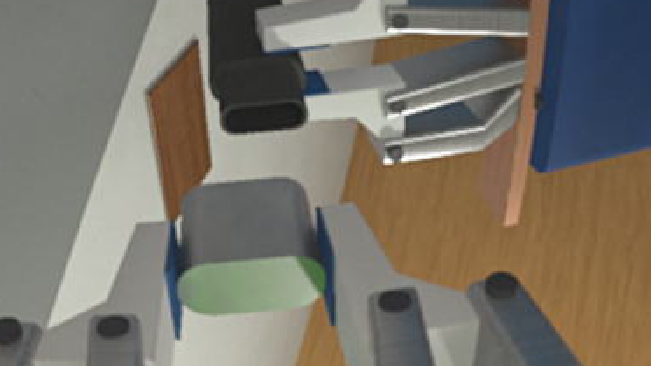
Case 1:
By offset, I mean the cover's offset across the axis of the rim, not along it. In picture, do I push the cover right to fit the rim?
Yes
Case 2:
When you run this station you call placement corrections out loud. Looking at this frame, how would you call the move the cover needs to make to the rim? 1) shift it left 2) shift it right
2
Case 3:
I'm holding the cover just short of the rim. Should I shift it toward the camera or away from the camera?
I should shift it toward the camera.
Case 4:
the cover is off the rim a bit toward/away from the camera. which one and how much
away, 4.6 mm
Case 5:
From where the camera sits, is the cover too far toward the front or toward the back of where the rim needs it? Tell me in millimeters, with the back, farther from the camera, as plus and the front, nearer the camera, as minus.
+4.6 mm
